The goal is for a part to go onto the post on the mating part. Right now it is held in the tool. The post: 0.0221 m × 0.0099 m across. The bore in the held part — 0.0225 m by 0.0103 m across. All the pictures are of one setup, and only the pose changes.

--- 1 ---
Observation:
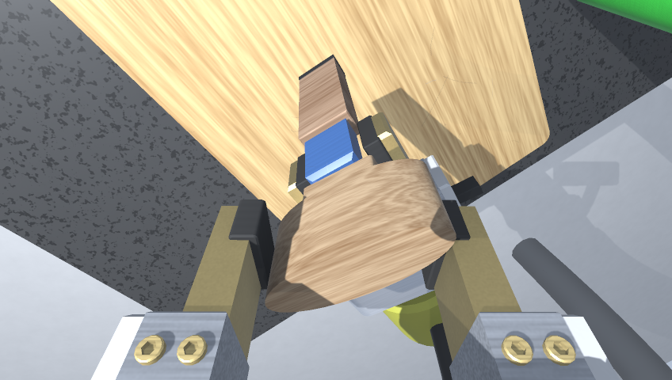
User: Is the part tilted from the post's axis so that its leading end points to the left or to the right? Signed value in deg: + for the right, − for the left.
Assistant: 4
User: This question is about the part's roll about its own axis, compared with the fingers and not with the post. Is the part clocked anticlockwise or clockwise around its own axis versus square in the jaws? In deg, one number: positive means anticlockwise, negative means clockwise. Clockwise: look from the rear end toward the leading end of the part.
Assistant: 31
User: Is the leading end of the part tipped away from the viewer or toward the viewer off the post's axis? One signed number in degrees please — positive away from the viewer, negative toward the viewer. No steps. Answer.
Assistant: 2

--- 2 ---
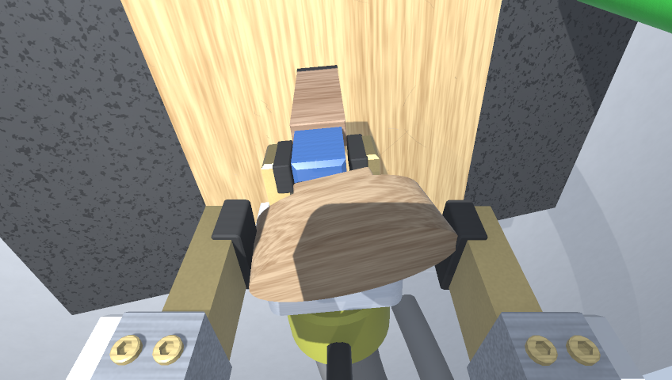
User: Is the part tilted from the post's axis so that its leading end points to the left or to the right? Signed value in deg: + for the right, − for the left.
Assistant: -6
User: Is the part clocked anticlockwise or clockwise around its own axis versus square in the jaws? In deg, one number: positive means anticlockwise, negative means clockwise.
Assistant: 11
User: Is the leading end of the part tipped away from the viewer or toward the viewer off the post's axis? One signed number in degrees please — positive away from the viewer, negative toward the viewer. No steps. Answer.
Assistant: 9

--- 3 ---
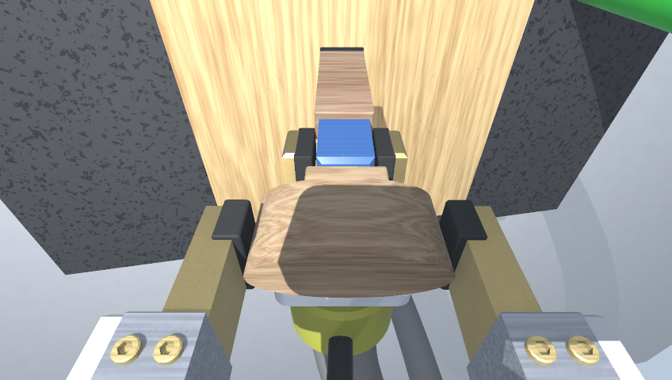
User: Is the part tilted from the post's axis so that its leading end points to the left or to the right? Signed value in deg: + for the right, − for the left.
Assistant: 0
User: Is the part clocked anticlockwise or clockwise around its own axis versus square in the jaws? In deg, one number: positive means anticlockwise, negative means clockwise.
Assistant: 0
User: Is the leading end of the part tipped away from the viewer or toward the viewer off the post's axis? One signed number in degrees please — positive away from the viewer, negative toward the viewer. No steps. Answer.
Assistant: 0
